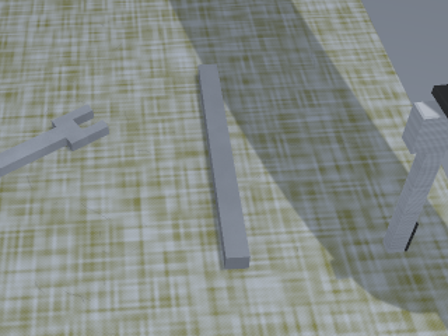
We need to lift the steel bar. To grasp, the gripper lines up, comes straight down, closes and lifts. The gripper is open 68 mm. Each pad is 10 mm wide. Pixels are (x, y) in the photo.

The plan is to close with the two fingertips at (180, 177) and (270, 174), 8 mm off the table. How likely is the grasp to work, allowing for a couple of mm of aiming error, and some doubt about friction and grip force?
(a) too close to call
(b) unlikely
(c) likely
c
